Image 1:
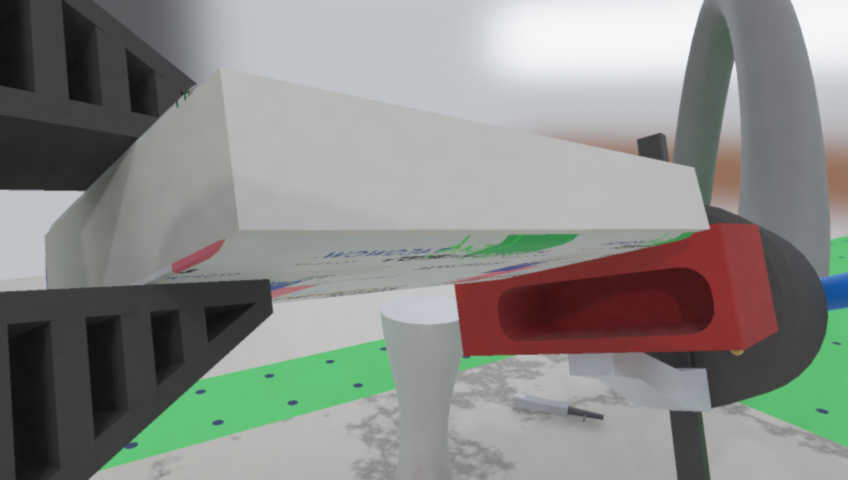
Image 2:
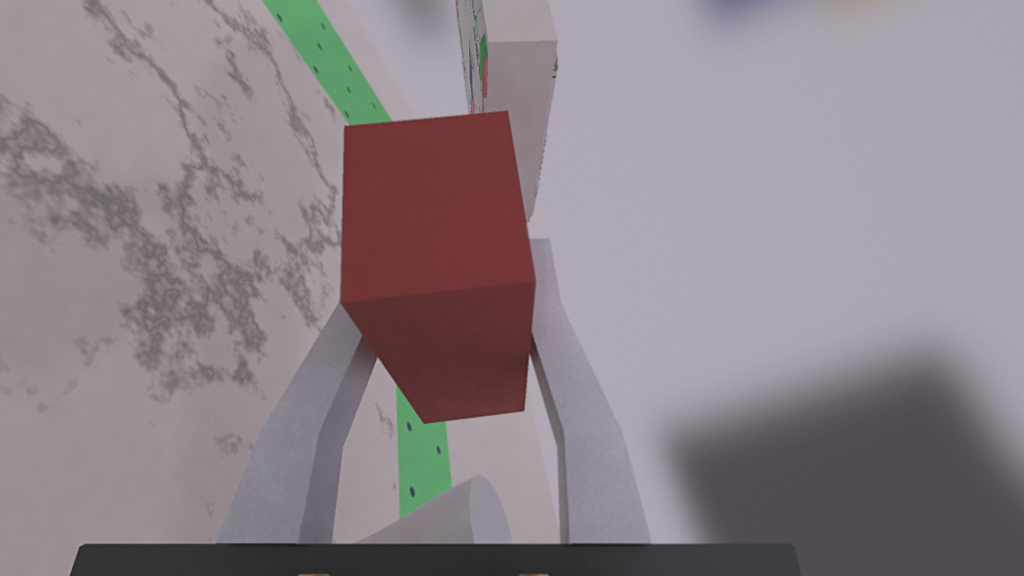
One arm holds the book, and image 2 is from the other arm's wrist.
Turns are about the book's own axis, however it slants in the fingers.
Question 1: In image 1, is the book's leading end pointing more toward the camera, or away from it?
away
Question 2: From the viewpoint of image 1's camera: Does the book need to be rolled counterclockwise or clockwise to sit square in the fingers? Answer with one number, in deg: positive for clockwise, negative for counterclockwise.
0
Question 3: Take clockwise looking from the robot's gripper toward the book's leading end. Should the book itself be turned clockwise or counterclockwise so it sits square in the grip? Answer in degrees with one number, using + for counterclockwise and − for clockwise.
0
